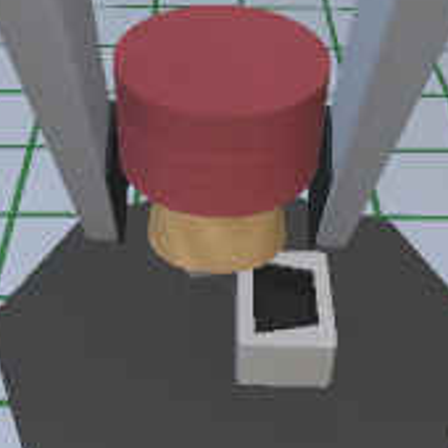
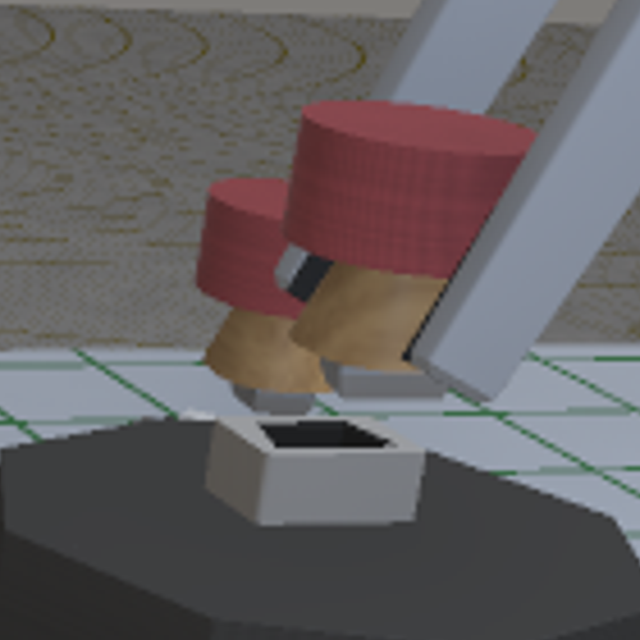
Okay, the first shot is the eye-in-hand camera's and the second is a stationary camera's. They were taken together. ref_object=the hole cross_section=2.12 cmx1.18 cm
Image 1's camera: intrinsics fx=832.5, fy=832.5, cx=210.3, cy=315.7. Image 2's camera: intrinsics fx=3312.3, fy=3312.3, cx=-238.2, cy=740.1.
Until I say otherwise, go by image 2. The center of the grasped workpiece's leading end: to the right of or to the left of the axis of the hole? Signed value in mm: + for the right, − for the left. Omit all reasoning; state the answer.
+7.5

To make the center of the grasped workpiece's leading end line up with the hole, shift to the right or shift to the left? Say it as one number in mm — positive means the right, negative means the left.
-7.5

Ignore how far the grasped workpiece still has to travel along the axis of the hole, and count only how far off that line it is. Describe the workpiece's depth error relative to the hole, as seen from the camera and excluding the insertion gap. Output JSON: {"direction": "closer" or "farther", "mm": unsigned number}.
{"direction": "closer", "mm": 12.4}

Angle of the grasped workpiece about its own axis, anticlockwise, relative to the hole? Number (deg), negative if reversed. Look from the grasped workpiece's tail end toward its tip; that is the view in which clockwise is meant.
0

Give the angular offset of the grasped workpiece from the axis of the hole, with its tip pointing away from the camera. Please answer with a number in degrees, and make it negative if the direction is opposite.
0
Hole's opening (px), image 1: (284, 295)
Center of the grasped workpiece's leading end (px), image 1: (216, 249)
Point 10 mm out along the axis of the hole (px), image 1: (288, 259)
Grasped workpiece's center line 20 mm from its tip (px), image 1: (218, 165)
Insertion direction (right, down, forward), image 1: [-0.02, 0.72, 0.69]
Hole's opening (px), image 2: (320, 434)
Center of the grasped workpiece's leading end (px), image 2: (376, 391)
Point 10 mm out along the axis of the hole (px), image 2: (330, 374)
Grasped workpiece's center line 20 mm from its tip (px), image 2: (400, 265)
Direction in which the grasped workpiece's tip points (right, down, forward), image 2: [-0.11, 0.92, 0.37]
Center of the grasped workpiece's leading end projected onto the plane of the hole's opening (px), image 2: (363, 463)
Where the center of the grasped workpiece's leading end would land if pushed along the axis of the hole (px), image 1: (215, 293)
